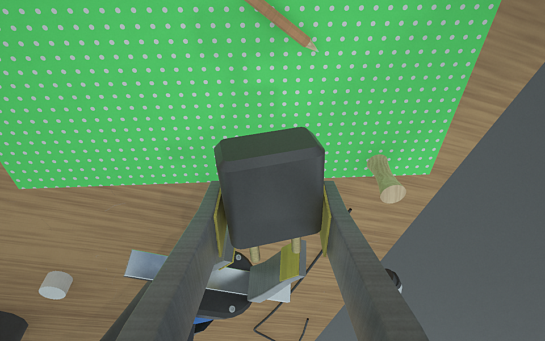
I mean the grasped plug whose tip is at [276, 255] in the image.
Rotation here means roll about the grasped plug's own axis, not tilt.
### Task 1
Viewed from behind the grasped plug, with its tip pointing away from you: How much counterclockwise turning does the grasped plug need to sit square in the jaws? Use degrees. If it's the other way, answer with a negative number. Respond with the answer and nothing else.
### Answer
-12.9
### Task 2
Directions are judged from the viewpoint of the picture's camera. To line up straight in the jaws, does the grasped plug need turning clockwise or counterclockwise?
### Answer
clockwise
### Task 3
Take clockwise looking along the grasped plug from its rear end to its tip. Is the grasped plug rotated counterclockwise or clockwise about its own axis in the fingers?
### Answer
counterclockwise
